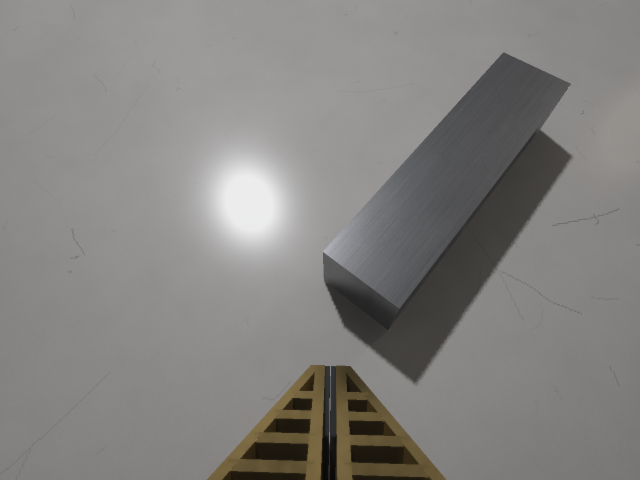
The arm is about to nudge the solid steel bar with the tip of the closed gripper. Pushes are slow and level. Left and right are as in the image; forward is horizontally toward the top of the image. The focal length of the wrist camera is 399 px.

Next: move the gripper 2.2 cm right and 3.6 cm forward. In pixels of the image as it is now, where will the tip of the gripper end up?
(395, 274)

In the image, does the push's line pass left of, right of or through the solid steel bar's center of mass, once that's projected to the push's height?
Through it

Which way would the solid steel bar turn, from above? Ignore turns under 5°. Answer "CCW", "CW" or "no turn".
no turn

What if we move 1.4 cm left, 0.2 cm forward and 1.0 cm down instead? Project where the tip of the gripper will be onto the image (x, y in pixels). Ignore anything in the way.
(285, 386)

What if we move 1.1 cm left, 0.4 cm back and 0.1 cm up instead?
(290, 404)
